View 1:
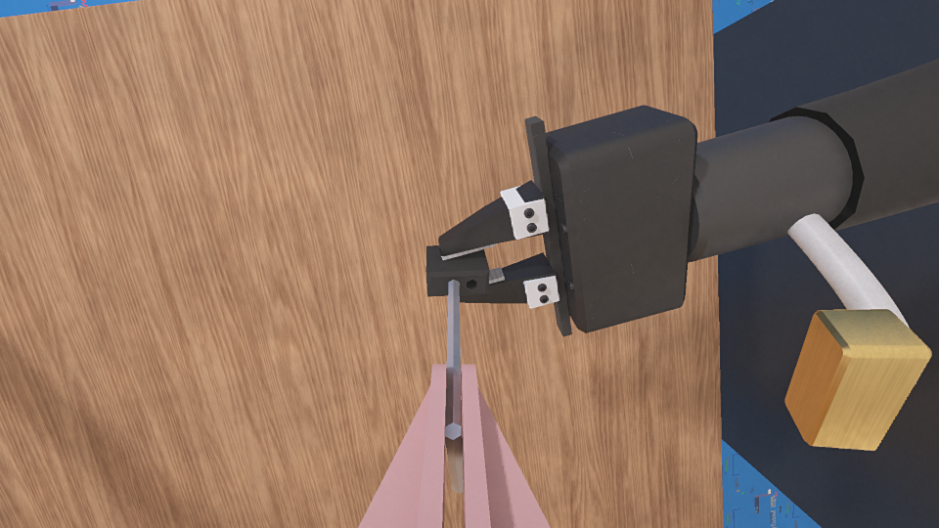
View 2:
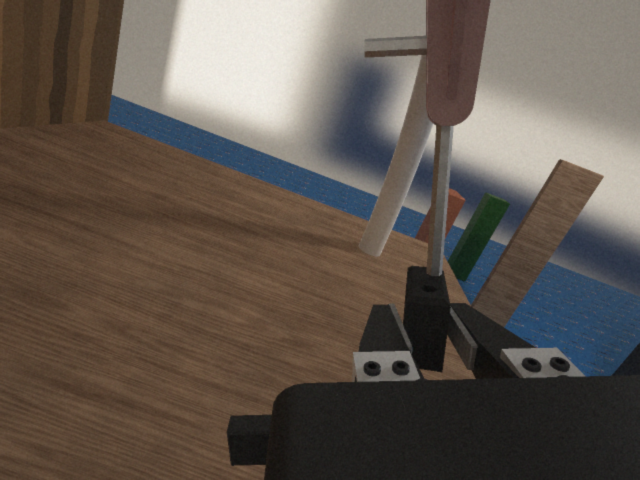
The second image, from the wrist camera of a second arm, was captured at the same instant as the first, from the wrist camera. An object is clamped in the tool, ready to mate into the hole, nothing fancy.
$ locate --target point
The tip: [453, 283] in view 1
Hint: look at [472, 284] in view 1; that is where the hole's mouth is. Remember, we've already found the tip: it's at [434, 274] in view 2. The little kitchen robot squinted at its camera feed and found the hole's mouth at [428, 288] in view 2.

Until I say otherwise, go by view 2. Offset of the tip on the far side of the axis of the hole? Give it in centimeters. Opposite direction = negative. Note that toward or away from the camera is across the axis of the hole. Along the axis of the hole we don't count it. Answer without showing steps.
0.9
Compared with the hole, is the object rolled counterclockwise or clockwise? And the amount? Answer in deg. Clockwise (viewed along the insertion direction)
Counterclockwise, 4°
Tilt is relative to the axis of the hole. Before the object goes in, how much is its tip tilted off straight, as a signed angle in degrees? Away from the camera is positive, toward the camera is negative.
-3°
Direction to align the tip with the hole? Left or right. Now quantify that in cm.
Left, 0.1 cm
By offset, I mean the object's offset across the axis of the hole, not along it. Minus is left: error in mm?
1 mm
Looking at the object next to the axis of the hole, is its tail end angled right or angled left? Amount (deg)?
Left, 2°
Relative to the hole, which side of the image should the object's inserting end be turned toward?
Left
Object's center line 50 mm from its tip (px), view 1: [453, 361]
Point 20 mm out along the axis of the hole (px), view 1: [476, 309]
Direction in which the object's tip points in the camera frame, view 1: [-0.03, -0.53, 0.85]
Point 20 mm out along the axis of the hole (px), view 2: [434, 236]
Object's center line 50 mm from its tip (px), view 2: [443, 139]
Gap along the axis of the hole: 0.2 cm
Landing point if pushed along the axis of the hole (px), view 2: [433, 278]
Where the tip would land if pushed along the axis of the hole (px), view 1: [453, 281]
